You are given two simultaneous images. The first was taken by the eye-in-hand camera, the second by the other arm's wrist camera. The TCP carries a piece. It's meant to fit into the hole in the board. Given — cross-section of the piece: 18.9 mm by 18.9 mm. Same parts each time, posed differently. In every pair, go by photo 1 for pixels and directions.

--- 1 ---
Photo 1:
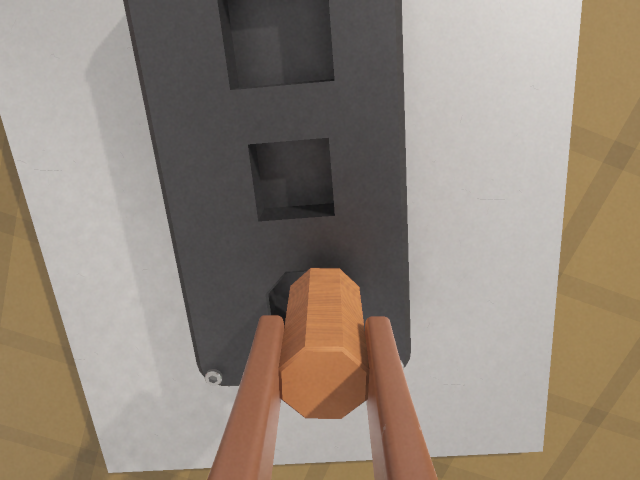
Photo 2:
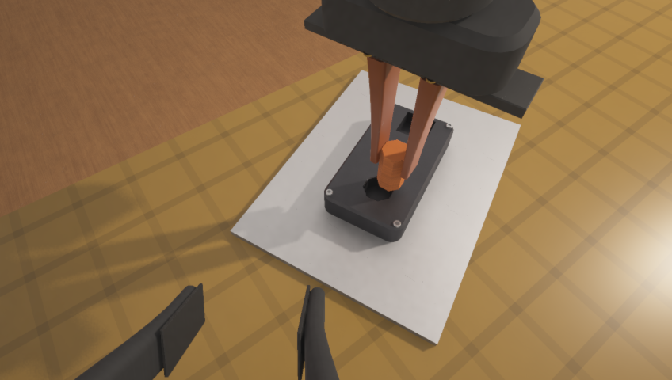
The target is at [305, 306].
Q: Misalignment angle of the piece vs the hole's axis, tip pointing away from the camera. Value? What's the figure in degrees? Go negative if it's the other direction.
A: -3
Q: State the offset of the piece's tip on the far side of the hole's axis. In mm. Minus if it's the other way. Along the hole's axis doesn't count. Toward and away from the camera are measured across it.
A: -7
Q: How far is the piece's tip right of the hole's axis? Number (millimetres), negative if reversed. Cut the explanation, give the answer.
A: 5
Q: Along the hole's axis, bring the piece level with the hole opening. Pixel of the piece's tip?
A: [325, 286]
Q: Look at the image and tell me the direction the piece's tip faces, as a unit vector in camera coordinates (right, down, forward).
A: [0.01, -0.39, 0.92]

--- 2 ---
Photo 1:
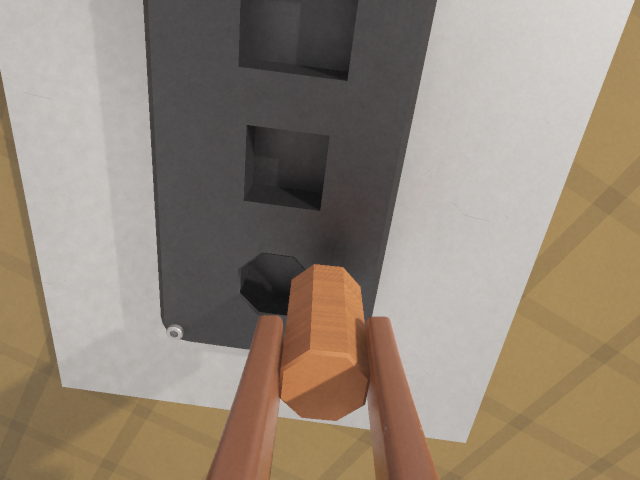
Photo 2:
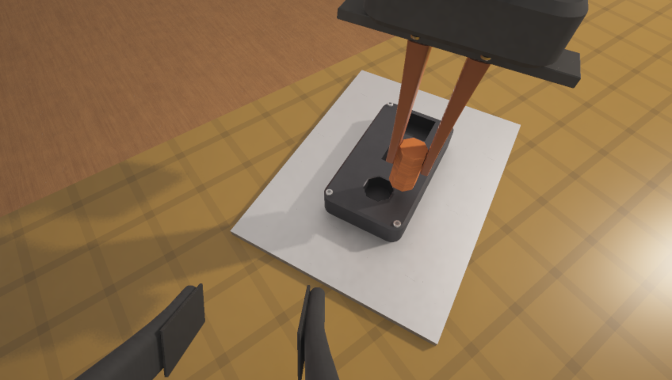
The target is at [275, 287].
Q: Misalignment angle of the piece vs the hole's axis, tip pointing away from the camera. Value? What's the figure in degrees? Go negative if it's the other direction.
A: 3
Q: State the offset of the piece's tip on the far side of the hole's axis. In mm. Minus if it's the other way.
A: -8
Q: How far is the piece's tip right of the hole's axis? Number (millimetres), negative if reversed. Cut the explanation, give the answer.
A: 14
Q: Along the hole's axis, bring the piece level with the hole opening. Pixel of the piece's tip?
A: [326, 273]
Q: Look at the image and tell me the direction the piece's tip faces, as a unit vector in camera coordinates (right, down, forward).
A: [0.01, -0.44, 0.90]

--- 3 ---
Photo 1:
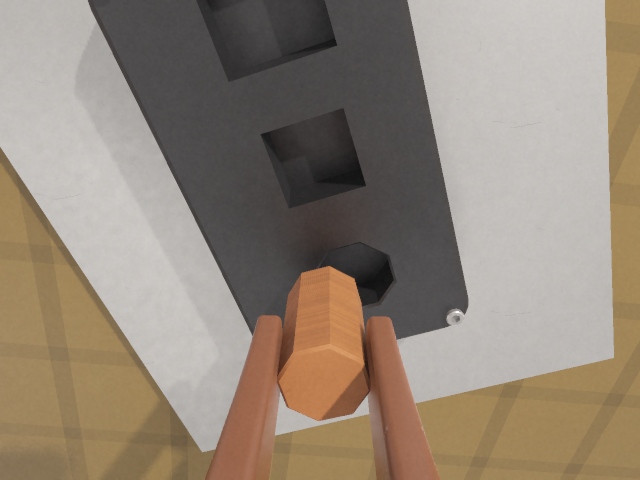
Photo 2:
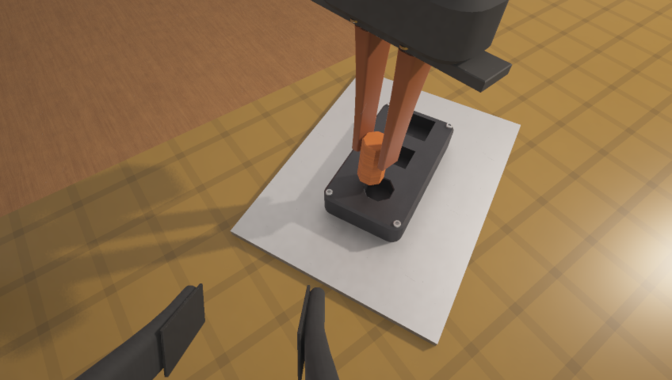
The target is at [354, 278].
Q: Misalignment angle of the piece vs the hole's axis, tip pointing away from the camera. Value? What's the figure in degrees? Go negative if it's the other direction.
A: 6
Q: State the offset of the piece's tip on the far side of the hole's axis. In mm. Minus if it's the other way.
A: 0
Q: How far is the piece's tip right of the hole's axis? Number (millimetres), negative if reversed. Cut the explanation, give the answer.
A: -9
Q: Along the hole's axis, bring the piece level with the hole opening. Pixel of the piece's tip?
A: [324, 281]
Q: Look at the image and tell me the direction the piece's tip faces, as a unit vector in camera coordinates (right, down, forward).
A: [0.01, -0.39, 0.92]

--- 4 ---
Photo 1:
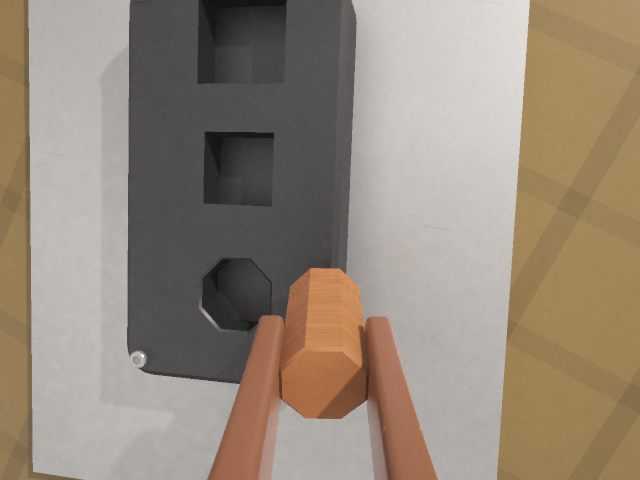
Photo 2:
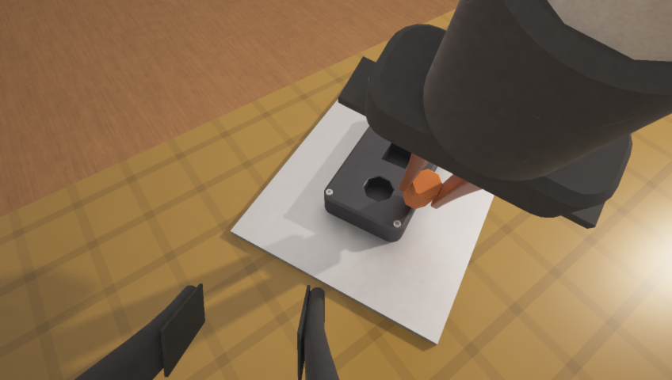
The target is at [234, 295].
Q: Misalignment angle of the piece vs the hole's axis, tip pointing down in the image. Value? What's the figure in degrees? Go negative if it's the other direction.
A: -19
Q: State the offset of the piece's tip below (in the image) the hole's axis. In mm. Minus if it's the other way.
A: -2
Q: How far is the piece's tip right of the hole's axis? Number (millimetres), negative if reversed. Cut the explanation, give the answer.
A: 29
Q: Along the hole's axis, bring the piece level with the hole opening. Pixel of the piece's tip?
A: [328, 293]
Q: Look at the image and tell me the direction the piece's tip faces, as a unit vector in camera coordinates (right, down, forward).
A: [0.01, -0.39, 0.92]
